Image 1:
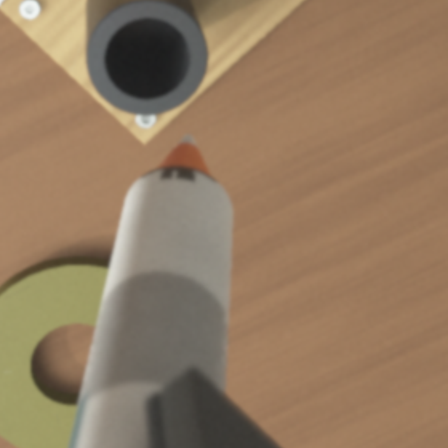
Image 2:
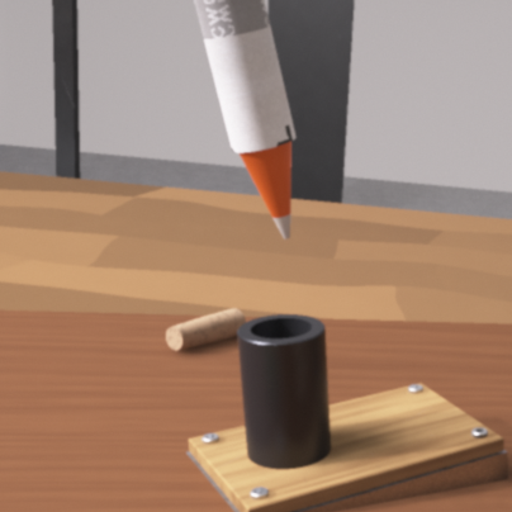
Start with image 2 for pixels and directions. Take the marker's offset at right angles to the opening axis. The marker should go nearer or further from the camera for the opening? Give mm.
Further, 7.5 mm.
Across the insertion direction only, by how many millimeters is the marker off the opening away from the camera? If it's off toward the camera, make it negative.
-7.5 mm
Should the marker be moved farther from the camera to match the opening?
Yes
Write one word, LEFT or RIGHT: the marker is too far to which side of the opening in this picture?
RIGHT
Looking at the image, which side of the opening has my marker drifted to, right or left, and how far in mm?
Right, 3.2 mm
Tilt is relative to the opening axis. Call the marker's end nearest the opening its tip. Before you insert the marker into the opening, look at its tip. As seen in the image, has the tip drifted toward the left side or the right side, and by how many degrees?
The right side, 10 degrees
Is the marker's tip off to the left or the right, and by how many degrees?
The right, 10°
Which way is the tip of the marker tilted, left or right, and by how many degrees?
Right, 10 degrees
